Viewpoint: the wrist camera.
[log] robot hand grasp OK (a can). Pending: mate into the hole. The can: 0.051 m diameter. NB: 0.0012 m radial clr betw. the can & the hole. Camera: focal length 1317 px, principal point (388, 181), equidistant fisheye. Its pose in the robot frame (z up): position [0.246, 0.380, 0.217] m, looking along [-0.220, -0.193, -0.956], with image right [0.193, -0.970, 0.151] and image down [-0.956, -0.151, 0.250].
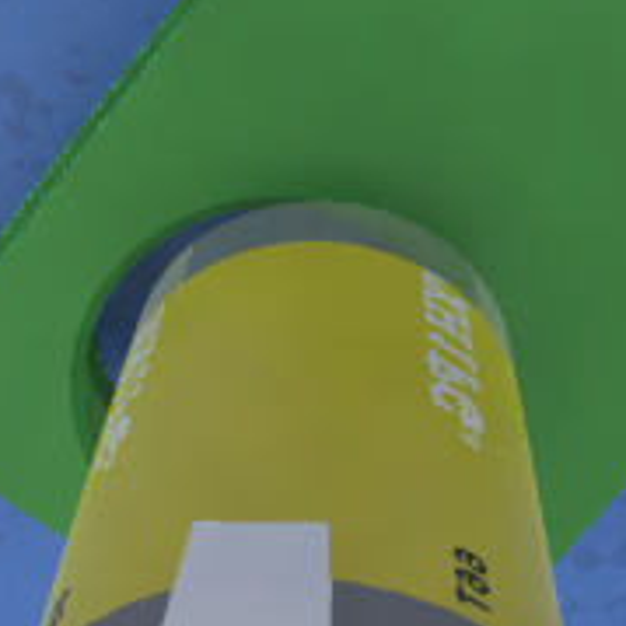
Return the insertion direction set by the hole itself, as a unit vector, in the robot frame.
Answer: [0.00, 0.00, -1.00]
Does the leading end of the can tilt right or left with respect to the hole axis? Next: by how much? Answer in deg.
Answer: Right, 9°
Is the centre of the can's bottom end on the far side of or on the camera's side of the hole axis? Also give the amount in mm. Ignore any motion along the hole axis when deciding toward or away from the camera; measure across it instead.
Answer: Camera's side, 4.5 mm
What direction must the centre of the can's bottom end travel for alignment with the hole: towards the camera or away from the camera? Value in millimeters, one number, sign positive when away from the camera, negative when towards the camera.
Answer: +4.5
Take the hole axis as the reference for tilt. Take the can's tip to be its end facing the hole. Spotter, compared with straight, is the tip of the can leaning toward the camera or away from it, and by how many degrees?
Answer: Toward the camera, 6°
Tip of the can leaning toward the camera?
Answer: Yes
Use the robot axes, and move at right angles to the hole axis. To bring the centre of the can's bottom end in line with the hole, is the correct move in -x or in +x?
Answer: -x
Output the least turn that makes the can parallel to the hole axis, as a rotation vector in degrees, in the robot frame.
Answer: [6, 9, 0]
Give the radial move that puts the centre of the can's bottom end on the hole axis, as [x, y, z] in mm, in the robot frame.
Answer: [-6.9, 5.3, 0.0]
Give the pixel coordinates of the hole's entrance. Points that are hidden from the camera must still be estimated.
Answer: (272, 393)
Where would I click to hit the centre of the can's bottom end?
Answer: (322, 368)
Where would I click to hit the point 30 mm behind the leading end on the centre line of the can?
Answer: (313, 497)
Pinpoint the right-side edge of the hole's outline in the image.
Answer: (456, 352)
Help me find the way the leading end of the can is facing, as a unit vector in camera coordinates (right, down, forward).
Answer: [-0.01, -0.38, 0.93]
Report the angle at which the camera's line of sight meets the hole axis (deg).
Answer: 24°
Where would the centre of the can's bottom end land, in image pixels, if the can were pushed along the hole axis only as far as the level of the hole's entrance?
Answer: (318, 353)
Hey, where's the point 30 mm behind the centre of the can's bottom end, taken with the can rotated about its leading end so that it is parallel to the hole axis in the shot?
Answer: (349, 467)
